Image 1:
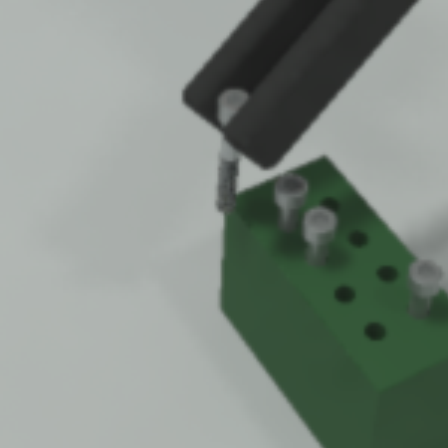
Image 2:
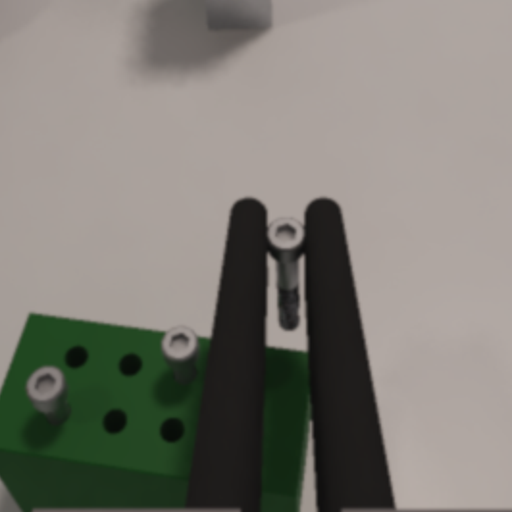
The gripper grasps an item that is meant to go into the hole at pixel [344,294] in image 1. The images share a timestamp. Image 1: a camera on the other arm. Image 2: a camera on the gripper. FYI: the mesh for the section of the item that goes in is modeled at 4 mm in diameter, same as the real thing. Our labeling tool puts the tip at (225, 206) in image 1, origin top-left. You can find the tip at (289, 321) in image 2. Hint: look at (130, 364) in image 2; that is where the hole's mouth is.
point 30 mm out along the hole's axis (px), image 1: (359, 189)
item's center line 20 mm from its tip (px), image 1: (231, 137)
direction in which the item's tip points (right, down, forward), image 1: [-0.04, 0.72, 0.70]
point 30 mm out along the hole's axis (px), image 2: (106, 280)
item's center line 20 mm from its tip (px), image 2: (287, 266)
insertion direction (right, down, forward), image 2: [0.00, 0.70, 0.71]
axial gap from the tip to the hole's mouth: 4 mm
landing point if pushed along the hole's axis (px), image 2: (289, 331)
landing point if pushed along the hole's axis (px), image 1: (224, 219)
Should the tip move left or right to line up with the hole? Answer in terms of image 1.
right
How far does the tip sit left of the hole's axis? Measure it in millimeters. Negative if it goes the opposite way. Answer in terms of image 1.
25
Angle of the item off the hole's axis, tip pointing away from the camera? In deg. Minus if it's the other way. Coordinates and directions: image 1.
0
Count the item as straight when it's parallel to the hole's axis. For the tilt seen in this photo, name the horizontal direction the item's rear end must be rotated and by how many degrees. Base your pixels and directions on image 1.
Left, 2°
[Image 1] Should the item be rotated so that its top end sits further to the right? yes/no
no
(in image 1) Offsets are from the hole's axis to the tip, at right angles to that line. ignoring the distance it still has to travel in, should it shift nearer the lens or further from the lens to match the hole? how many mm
nearer the lens, 16 mm
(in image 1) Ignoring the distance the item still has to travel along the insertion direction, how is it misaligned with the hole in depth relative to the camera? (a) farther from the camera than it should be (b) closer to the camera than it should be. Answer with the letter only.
a
